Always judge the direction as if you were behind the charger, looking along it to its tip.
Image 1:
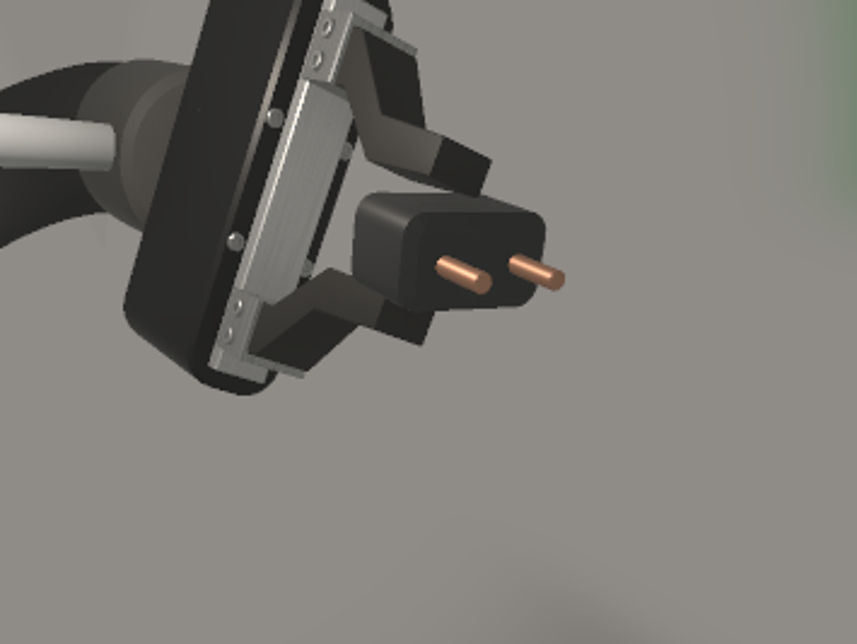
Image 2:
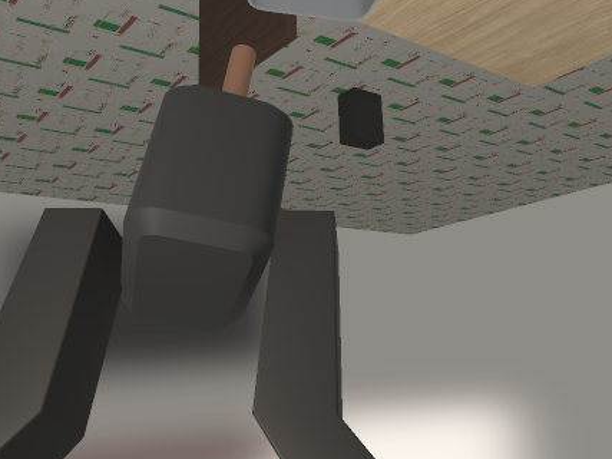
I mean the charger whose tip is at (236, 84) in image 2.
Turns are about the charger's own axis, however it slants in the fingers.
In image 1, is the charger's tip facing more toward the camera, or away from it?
toward
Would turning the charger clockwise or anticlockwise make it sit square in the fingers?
anticlockwise
